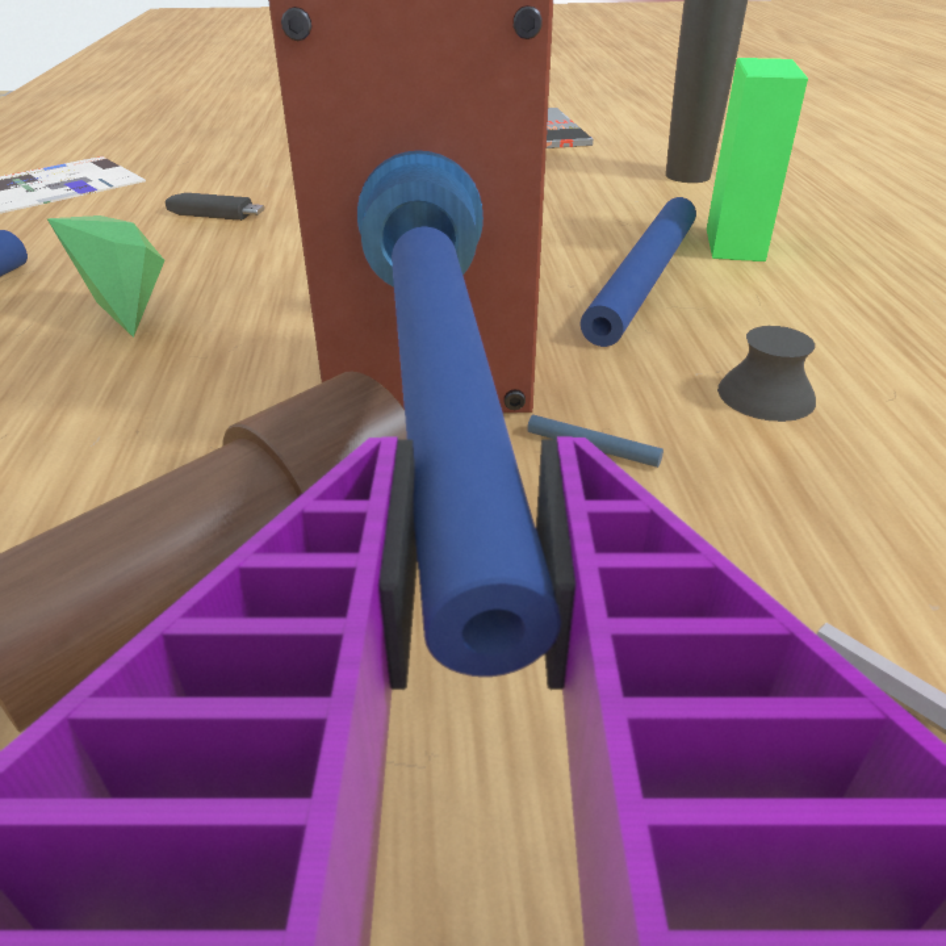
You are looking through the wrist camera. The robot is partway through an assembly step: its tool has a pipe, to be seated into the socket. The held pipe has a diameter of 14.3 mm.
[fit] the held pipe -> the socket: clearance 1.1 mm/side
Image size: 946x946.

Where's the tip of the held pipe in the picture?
[424, 259]

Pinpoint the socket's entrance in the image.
[419, 240]

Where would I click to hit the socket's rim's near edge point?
[420, 203]

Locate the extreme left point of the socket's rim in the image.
[382, 237]

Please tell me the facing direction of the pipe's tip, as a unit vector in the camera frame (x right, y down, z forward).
[-0.12, -0.56, 0.82]

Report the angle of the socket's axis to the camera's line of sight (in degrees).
21

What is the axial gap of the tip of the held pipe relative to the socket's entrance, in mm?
5.9

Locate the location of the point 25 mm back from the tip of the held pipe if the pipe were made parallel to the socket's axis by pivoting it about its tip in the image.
[422, 309]

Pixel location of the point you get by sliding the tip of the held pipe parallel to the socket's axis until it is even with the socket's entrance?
[424, 249]

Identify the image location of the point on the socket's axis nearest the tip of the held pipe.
[418, 250]

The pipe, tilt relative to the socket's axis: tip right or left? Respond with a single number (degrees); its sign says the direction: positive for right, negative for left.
-4

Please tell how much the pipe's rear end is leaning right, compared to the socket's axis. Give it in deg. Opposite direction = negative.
4

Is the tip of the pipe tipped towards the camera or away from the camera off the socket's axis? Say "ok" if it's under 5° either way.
ok

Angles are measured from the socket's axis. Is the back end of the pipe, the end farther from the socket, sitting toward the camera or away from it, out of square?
Toward the camera

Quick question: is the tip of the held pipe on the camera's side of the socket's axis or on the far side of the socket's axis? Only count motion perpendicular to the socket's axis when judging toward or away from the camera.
Far side

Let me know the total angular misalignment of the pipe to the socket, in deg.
6
